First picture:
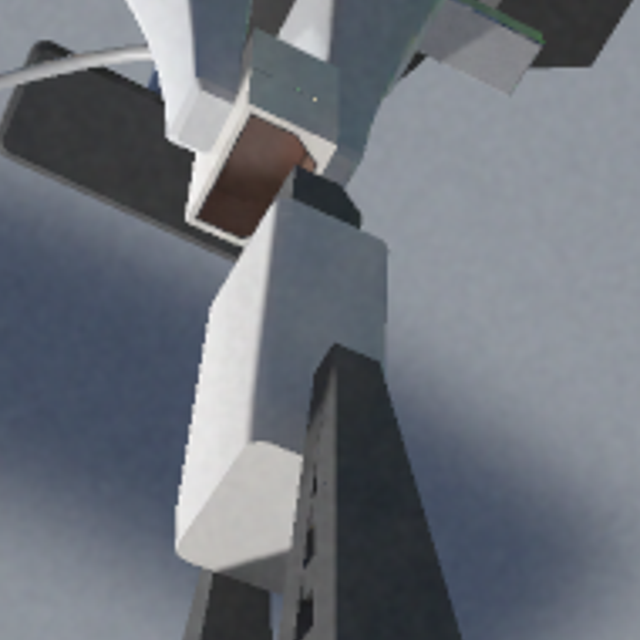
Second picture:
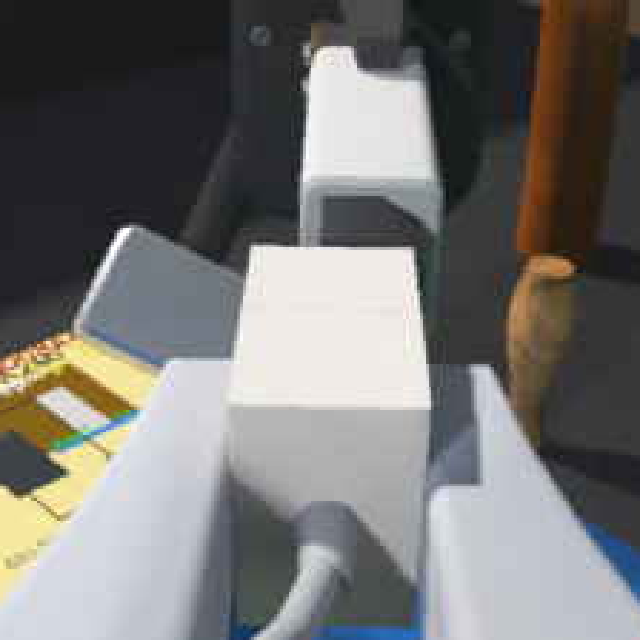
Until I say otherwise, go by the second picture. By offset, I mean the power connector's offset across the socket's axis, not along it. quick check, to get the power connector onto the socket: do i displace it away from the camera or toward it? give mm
toward the camera, 5.9 mm
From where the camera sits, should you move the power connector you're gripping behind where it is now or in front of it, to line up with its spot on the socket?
In front
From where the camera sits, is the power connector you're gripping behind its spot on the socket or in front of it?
Behind
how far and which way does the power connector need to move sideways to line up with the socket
3.8 mm left
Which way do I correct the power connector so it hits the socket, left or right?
left
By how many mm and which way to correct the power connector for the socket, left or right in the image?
3.8 mm left
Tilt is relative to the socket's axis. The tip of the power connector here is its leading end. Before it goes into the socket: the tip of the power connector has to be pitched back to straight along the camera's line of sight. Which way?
Toward the lens
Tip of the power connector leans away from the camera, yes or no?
Yes
